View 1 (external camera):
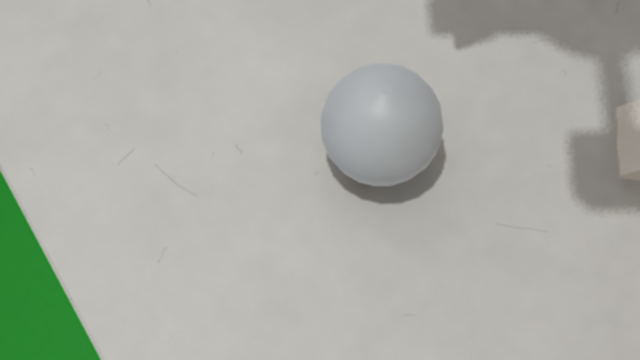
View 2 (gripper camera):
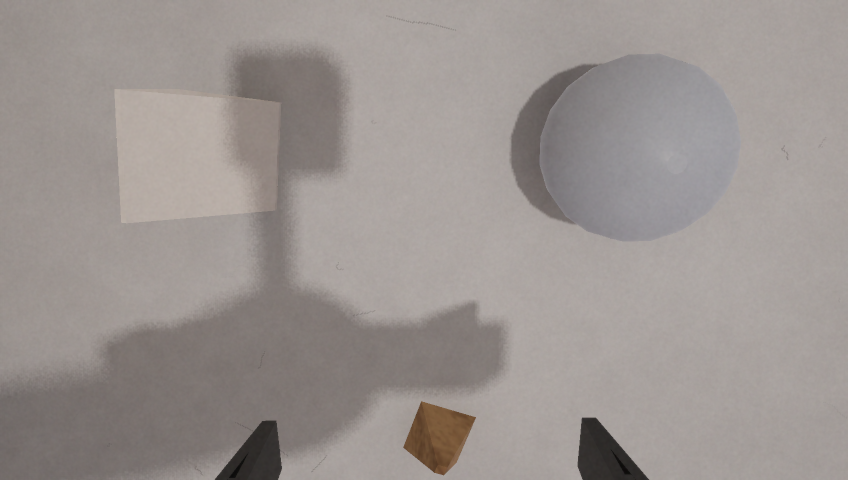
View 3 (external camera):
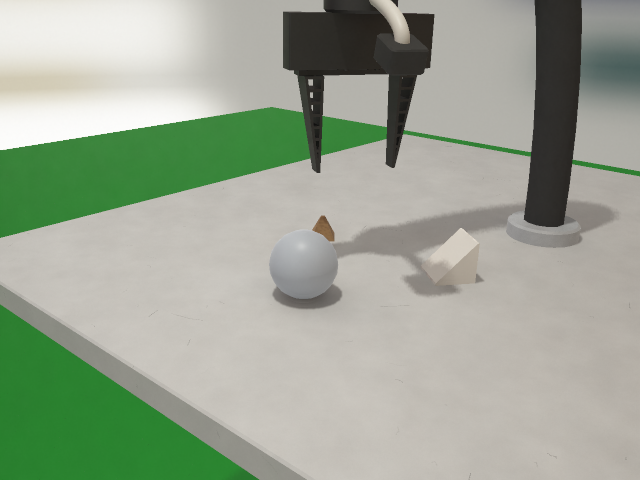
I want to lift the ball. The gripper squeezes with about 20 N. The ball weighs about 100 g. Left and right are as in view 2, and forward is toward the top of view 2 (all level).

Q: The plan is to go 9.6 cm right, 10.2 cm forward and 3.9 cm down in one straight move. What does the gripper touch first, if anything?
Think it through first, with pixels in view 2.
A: Path of the gripper's tip: [429, 443] to [758, 58]
Height above the table: 11.0 cm to 7.0 cm
Nothing is in the way.
Answer: Nothing
